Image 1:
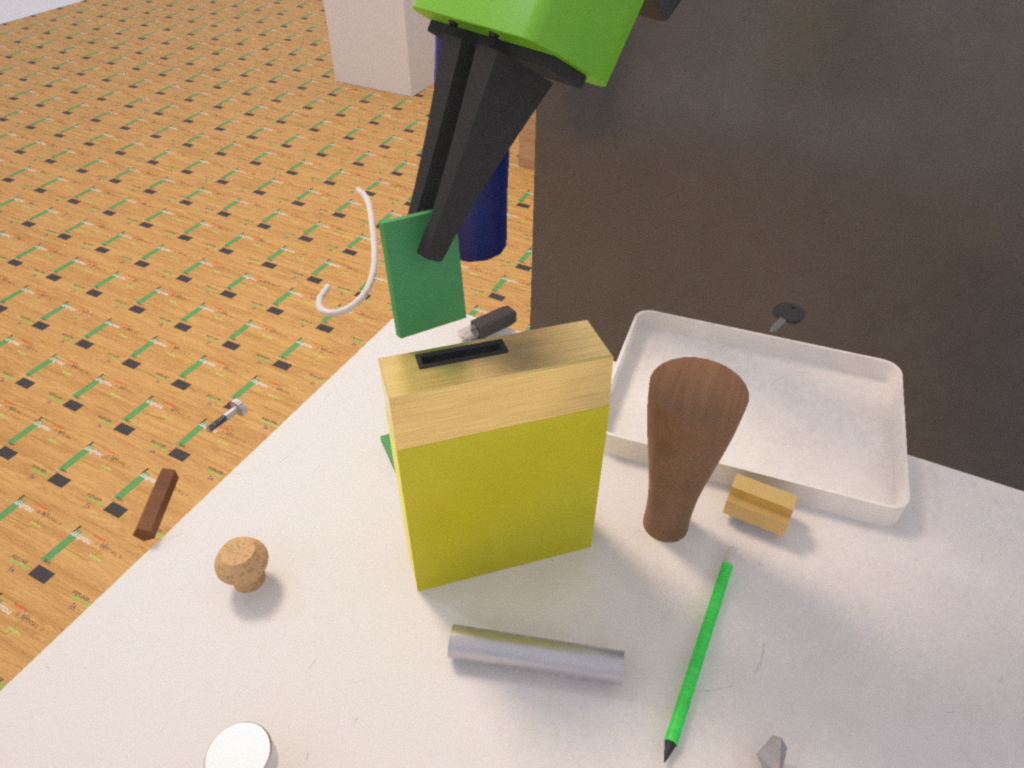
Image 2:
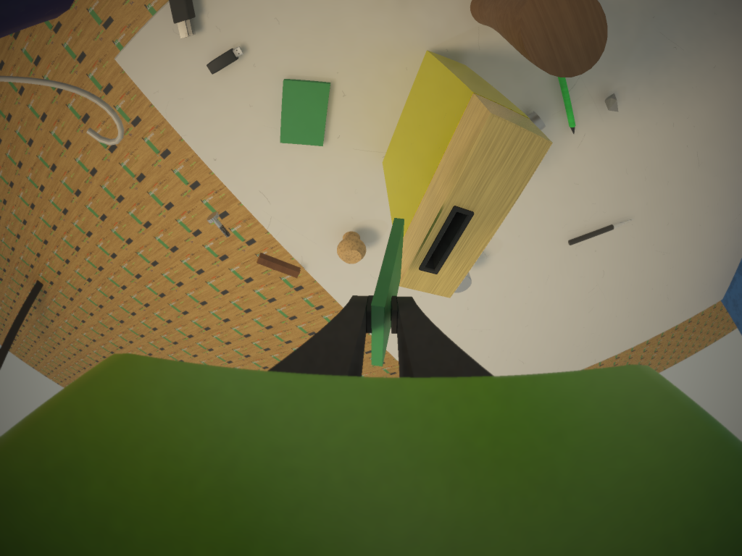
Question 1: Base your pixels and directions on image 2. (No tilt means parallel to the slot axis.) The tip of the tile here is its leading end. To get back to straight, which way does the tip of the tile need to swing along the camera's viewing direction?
Toward the camera
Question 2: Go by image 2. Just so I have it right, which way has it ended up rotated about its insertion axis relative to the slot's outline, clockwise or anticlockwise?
Anticlockwise
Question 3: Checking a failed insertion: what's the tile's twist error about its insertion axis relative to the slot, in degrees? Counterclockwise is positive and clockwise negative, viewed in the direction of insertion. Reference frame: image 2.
18°
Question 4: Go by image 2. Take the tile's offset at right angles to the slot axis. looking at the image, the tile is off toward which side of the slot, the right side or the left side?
the left side
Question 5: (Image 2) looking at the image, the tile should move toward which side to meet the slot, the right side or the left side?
the right side
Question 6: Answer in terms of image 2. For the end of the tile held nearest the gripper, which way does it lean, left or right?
left
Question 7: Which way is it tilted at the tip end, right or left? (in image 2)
right
